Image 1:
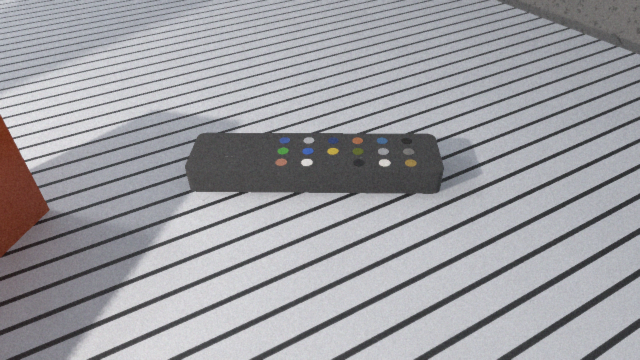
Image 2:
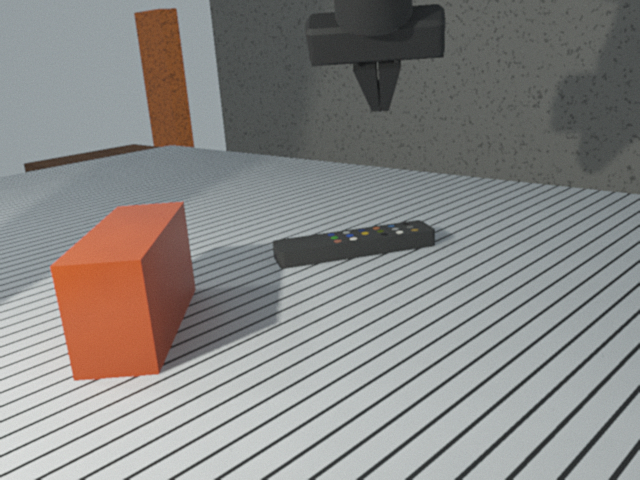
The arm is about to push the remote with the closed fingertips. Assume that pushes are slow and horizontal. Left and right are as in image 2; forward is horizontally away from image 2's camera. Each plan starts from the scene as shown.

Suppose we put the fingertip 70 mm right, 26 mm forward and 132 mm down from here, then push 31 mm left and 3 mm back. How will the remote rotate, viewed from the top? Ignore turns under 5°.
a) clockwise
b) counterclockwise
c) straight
c

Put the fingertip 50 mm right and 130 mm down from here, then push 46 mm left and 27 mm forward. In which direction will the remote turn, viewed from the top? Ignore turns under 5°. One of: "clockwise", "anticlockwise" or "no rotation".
anticlockwise

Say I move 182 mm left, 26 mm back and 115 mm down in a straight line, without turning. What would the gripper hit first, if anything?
The plastic block

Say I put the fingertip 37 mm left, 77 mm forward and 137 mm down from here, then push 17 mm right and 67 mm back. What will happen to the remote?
It slides, and turns clockwise by about 20° (seen from above).

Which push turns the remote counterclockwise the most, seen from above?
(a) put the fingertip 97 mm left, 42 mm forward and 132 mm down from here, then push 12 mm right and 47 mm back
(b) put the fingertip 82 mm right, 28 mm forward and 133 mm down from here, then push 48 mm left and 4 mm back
(a)
